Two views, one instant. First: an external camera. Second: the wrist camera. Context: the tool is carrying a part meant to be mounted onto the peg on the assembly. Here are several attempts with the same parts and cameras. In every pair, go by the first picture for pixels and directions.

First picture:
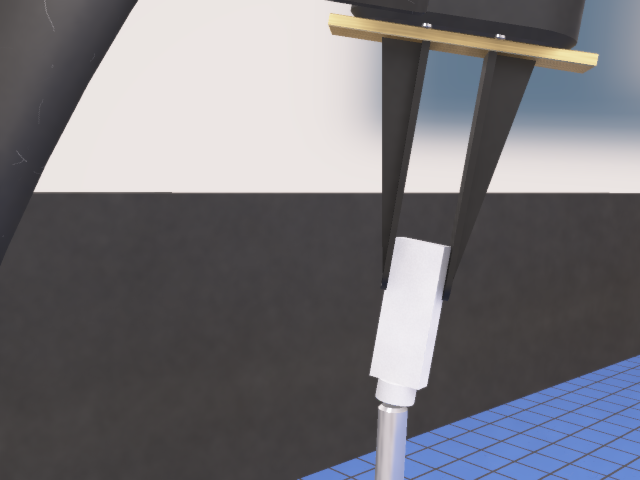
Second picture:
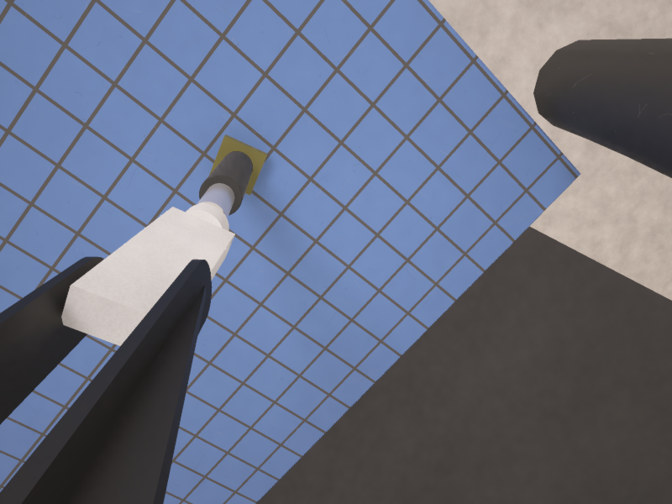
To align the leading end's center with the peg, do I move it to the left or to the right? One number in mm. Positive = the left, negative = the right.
1
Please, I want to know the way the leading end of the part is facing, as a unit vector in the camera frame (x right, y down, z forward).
[-0.17, 0.98, 0.09]

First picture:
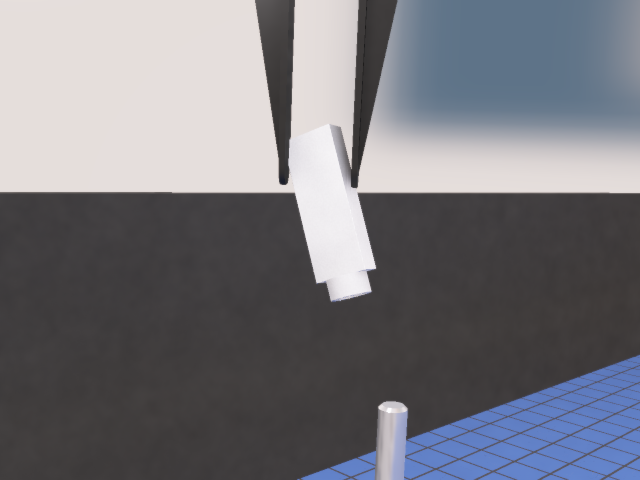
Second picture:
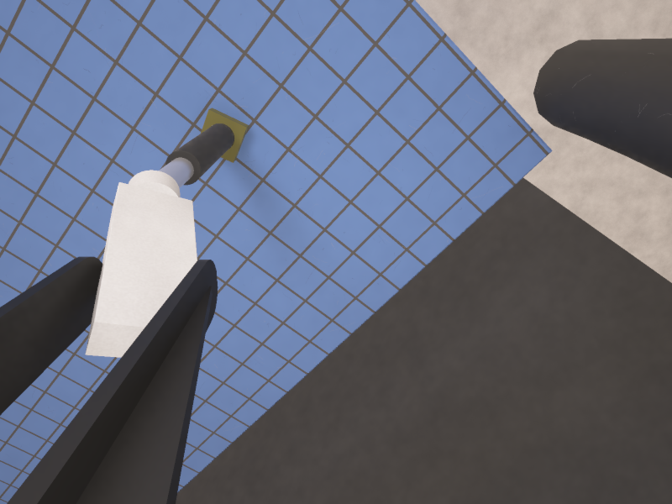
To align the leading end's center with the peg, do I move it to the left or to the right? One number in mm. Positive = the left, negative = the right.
-23
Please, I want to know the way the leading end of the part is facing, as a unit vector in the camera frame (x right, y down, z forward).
[0.23, 0.96, -0.14]

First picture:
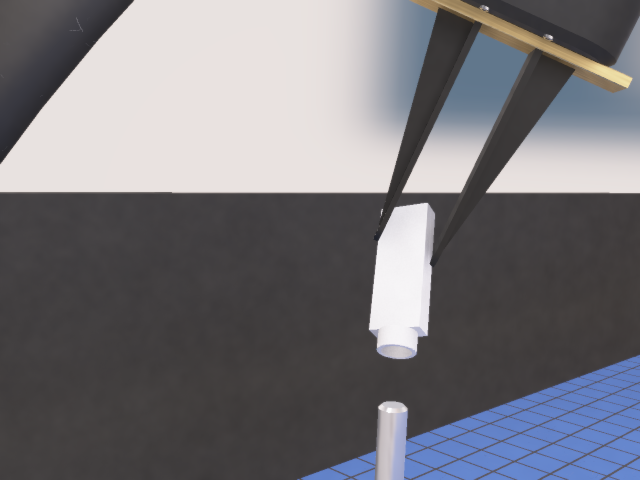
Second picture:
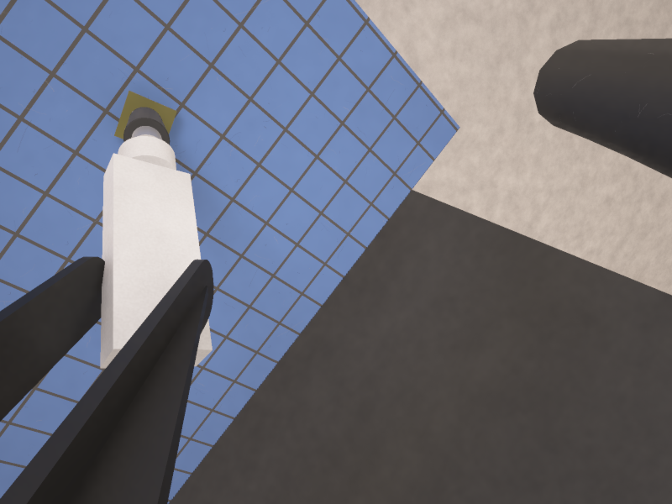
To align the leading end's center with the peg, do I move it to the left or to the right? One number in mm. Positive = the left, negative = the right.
0
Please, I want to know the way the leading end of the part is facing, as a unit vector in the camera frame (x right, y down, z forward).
[-0.13, 0.87, -0.47]

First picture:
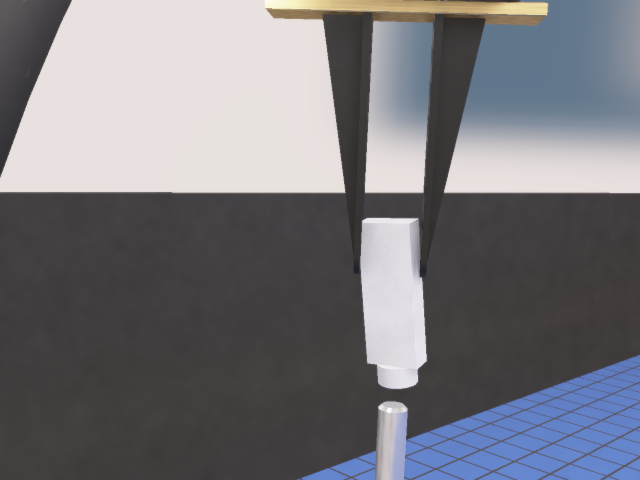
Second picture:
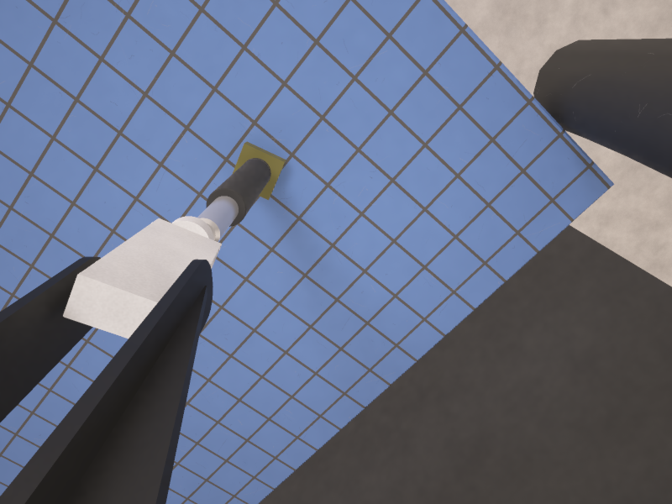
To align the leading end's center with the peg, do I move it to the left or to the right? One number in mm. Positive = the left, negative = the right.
2
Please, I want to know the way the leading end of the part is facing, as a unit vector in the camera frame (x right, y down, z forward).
[0.08, 0.98, 0.20]

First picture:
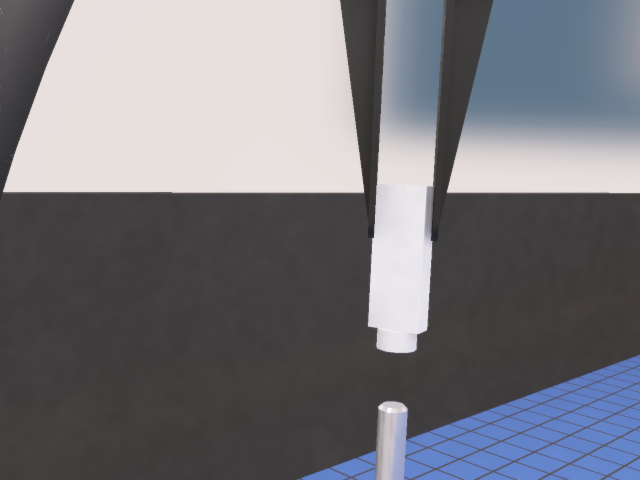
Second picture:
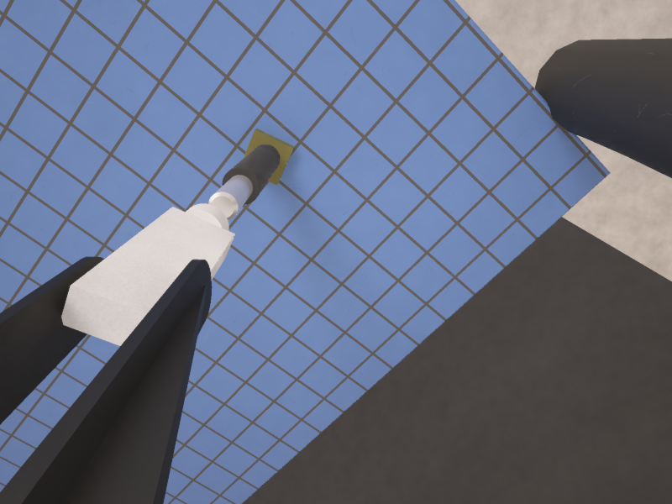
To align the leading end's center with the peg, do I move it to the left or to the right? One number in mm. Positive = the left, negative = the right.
0
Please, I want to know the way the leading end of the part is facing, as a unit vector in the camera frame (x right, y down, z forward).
[-0.04, 0.99, 0.10]
